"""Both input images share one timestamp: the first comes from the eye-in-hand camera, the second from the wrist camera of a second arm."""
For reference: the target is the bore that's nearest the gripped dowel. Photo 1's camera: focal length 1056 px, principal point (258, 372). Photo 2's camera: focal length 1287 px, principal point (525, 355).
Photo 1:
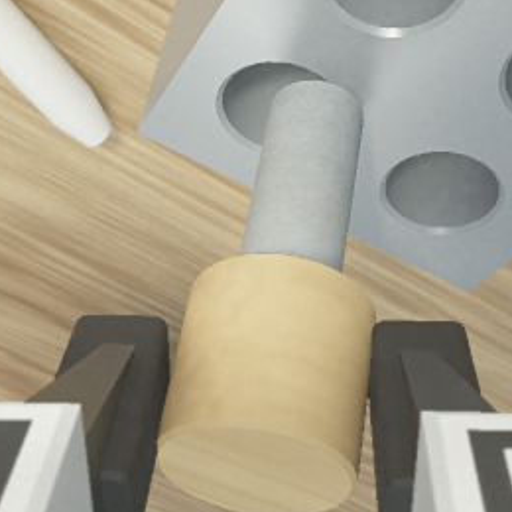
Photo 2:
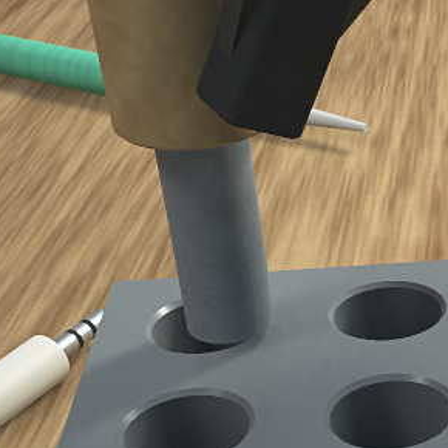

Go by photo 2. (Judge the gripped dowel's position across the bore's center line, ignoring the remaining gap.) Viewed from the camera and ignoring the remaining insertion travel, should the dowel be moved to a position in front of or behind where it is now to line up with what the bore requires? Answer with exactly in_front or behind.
behind

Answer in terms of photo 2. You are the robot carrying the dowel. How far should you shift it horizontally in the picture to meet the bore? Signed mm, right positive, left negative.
-3 mm

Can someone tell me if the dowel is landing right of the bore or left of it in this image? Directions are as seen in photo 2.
It's landing right of it.
